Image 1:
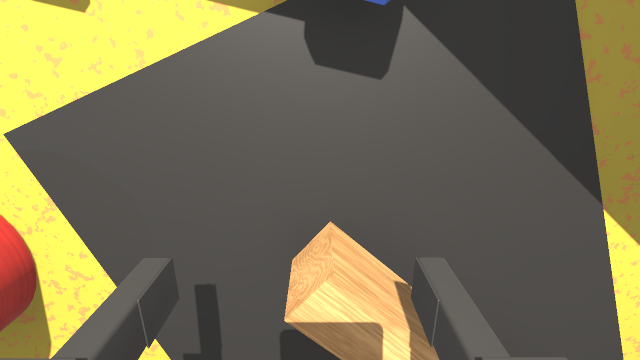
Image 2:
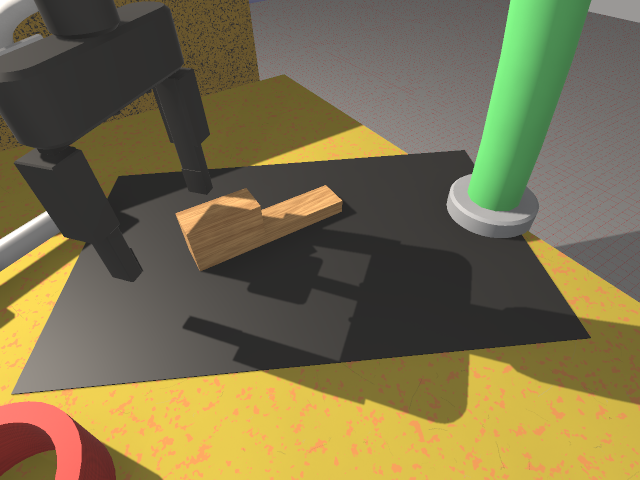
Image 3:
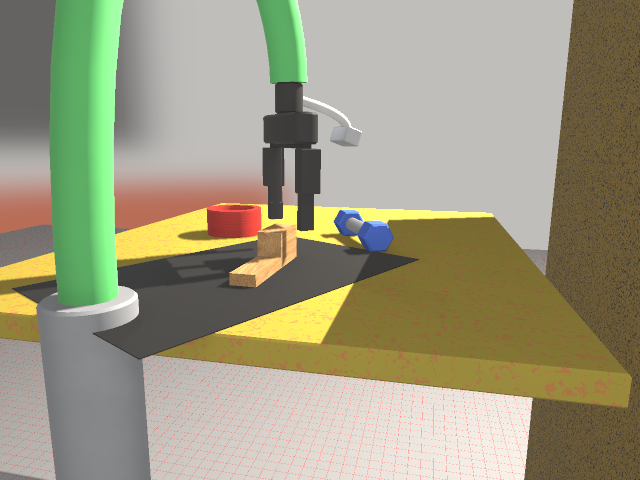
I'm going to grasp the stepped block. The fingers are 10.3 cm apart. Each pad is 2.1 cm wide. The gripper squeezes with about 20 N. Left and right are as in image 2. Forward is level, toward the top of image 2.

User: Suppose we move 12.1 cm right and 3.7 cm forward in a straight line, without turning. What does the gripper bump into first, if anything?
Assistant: Nothing
